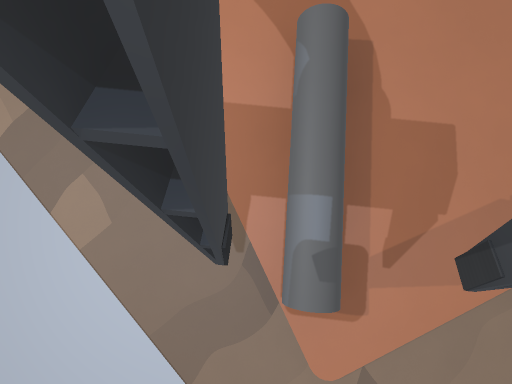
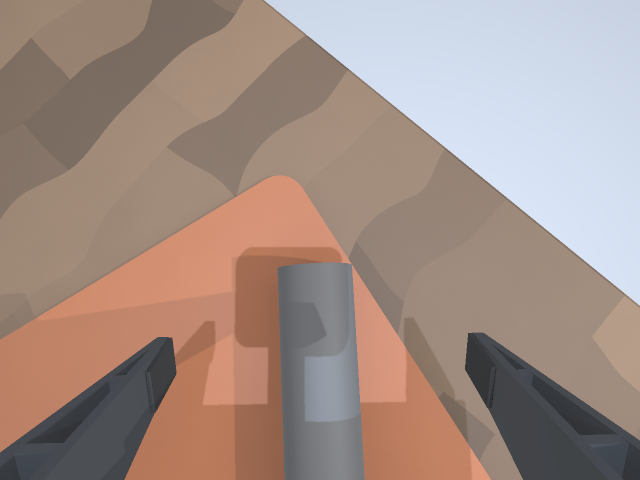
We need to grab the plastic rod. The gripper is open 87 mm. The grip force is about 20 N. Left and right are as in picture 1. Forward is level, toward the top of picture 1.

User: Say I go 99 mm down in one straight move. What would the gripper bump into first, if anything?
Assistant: The table
